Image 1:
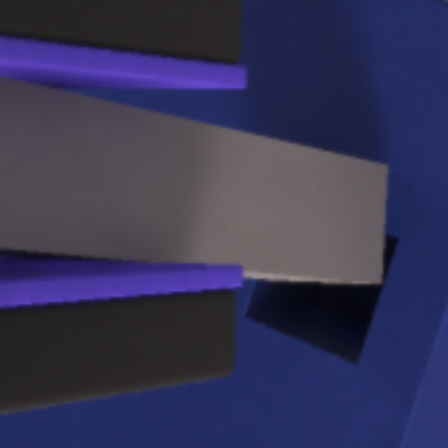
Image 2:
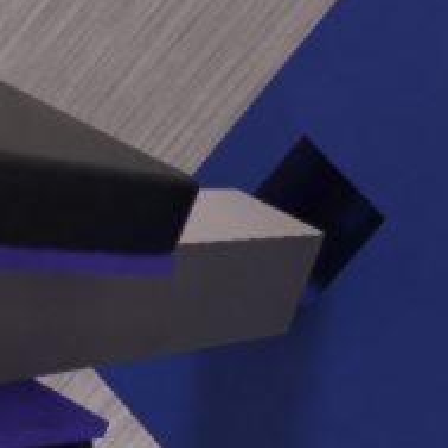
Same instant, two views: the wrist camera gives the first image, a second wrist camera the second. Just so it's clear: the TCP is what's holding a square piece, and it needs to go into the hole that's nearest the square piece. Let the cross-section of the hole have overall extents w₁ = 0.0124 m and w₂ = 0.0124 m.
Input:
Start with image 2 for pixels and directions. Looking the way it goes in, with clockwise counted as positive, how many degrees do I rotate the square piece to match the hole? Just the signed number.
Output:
+18.7
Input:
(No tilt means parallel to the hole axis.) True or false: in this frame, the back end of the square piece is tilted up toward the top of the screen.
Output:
False
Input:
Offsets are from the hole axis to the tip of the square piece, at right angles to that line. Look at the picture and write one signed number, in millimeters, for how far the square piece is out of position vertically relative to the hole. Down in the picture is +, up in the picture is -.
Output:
+4.3 mm
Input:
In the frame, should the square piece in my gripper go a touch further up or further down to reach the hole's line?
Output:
up
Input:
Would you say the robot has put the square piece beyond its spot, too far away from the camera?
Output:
Yes
